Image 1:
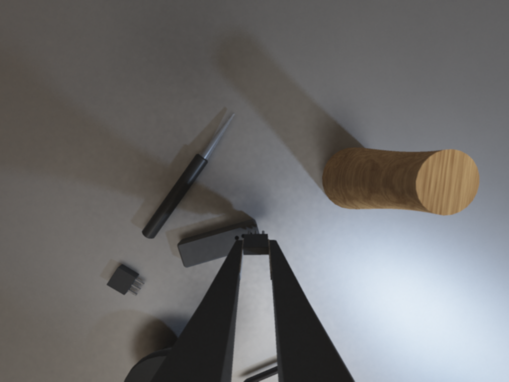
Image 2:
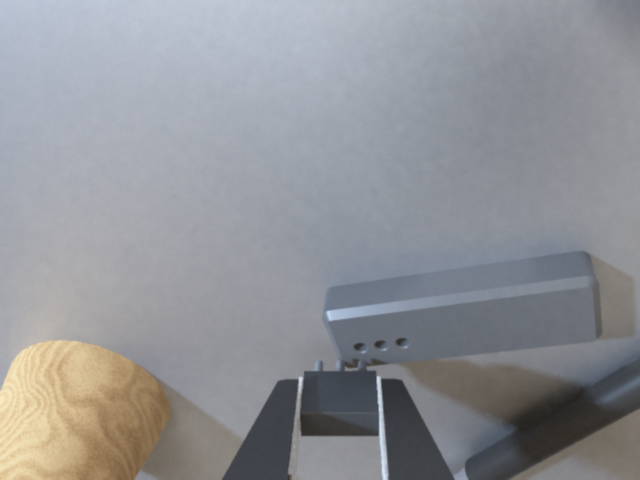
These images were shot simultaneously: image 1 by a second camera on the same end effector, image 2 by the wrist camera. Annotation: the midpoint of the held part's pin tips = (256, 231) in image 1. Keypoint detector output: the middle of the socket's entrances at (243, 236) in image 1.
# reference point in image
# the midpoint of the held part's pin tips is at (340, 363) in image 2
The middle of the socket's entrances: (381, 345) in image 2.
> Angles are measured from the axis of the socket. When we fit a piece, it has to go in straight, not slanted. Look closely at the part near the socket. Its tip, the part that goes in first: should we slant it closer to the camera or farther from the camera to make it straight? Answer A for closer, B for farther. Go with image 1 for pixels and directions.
B

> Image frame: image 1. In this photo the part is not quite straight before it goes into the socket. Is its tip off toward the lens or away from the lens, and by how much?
Toward the lens, 16°

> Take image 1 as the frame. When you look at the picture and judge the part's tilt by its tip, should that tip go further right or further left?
The tip should go further left.

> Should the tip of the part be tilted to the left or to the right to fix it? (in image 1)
The tip should be tilted to the left.
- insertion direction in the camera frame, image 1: [-0.05, -0.09, 0.99]

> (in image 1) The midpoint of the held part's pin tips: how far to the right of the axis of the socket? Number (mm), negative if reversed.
9.9

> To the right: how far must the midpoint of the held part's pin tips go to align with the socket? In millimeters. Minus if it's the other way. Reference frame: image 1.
-9.9
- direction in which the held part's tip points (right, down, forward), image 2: [0.03, -0.37, 0.93]
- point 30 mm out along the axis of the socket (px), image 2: (375, 457)
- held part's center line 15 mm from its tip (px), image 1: (256, 243)
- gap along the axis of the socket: 3.0 mm
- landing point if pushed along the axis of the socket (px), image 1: (255, 230)

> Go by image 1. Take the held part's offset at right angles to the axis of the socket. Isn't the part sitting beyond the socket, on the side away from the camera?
No

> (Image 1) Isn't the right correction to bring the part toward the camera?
No

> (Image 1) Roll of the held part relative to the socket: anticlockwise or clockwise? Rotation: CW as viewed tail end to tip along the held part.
clockwise

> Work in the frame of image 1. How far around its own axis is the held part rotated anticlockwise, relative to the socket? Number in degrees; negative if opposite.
-14
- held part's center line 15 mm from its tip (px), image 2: (340, 401)
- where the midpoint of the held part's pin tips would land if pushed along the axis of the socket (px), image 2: (341, 354)

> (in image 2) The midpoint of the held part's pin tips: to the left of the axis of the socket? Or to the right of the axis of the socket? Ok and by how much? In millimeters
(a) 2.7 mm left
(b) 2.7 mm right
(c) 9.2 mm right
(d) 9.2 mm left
d

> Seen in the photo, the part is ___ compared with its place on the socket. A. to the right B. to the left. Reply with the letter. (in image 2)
B

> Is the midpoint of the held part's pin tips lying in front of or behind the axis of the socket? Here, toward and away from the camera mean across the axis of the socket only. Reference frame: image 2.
behind

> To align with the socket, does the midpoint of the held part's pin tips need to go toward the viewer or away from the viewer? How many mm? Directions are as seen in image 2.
4.3 mm toward
